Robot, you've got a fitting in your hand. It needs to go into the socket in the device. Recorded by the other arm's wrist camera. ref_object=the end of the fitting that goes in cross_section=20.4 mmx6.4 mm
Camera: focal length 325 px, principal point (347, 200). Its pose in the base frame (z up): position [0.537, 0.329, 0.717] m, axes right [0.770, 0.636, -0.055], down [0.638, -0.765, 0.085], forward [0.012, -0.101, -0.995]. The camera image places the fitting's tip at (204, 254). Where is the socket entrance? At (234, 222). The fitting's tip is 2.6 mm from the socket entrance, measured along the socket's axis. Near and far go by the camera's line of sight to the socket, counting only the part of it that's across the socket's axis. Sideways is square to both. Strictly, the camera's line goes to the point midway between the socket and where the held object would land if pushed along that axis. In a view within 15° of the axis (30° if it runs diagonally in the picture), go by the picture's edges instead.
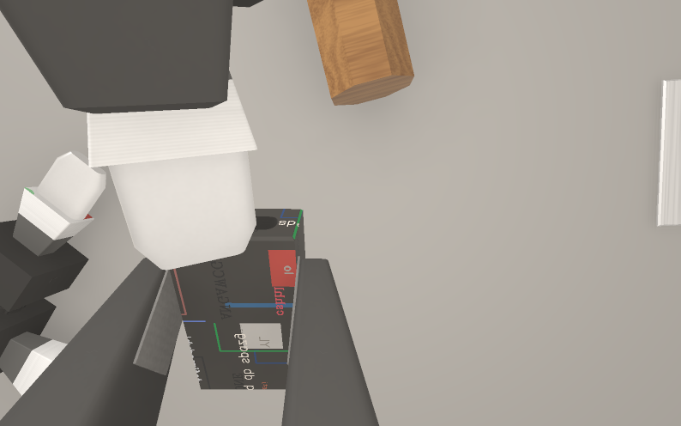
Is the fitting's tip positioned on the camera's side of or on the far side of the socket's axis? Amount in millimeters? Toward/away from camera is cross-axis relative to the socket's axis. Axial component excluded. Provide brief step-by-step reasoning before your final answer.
Tip at (204, 254), socket at (234, 222)
Gap along the axis ≈ 2.6 mm
Pushed straight in, it lands at (206, 266)
Its miss has a component of 37.0 px towards the camera
Scale that way ≈ 2.27 px/mm
Offset = 37.0 / 2.27 = 16.3 mm
Final answer: camera's side, 16.3 mm

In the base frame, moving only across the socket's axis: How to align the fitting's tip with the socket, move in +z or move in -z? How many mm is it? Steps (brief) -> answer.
Move right ≈ 7.0 mm, along [0.61, 0.67, -0.43]
Move away from the camera ≈ 16.3 mm, along [-0.54, -0.05, -0.84]
z: 7.0 × -0.43 + 16.3 × -0.84 = -16.7 mm
Final answer: -z, 16.7 mm

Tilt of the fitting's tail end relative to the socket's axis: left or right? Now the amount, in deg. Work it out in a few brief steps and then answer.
Tip at (204, 254)
20 mm back along its center line: (182, 153)
If it were straight, that would be at (183, 152)
The difference has a component of 0.9 px left
At about 6.77 px/mm, that's 0.9 / 6.77 = 0.1 mm
Its tail end leans asin(0.1 / 20) = 0° that way
Final answer: 0°

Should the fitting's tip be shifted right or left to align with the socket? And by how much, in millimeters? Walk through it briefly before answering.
Tip at (204, 254), socket at (234, 222)
Gap along the axis ≈ 2.6 mm
Pushed straight in, it lands at (206, 266)
Its miss has a component of 34.6 px left
Scale that way ≈ 4.94 px/mm
Offset = 34.6 / 4.94 = 7.0 mm
Final answer: right, 7.0 mm

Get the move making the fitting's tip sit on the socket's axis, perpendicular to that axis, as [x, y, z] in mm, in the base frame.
[-4.6, 3.8, -16.7]

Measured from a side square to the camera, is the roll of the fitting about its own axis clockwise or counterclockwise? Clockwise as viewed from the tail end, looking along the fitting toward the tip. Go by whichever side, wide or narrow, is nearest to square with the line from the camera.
clockwise

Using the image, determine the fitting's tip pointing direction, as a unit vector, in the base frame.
[0.57, -0.74, -0.36]

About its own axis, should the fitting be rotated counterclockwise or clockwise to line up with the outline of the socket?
clockwise

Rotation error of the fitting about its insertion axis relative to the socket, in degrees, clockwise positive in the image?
-24

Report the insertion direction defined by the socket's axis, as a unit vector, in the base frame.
[0.58, -0.75, -0.33]

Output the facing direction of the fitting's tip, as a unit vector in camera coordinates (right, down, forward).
[-0.01, 0.90, 0.44]

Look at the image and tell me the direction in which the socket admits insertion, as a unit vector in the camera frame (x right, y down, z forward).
[-0.01, 0.91, 0.41]
